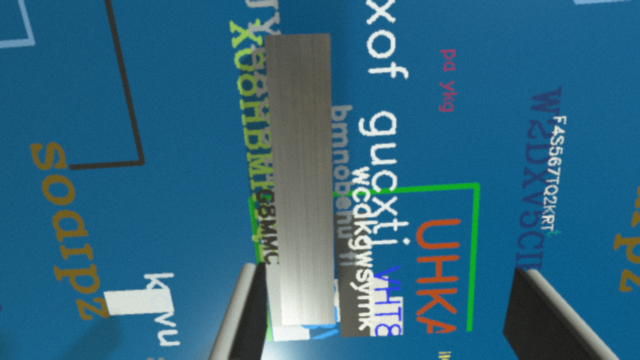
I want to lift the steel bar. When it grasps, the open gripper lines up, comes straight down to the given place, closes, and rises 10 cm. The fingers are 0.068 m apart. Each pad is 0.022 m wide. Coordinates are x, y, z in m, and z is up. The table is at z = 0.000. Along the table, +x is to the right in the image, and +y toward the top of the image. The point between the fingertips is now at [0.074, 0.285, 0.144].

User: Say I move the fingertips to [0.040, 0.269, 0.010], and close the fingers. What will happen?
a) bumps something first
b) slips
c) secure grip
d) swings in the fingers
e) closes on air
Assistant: c

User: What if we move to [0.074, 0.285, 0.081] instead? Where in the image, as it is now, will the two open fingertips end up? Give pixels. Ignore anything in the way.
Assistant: [286, 209] and [445, 212]

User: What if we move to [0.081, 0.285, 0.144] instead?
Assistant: [291, 295] and [532, 300]
